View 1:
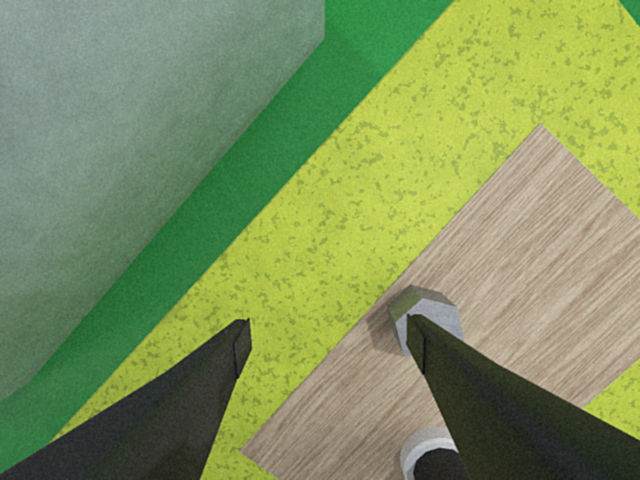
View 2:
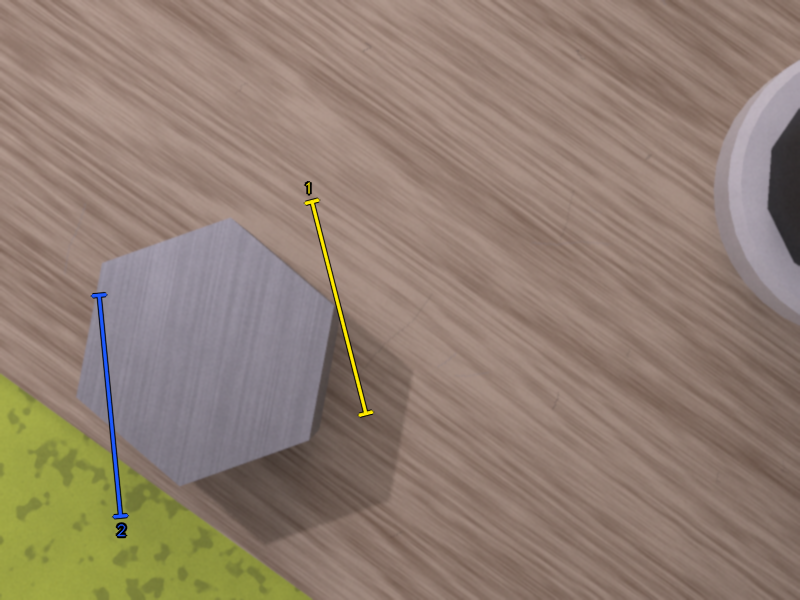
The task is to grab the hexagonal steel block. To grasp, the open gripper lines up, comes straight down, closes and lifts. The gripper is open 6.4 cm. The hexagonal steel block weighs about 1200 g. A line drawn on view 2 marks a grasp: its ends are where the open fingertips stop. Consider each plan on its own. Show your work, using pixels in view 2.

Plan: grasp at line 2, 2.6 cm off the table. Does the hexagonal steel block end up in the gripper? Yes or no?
Open fingertips: [99, 295] and [120, 516]
Way in: a finger hits the hexagonal steel block at [97, 290].
Answer: No

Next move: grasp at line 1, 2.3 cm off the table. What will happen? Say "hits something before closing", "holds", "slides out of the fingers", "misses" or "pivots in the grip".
Open fingertips: [312, 201] and [365, 413]
Way in: clear.
The fingers overlap it by 2.1 cm from their tips.
They meet a corner or a slope.
That's too steep for friction to hold.
Answer: slides out of the fingers
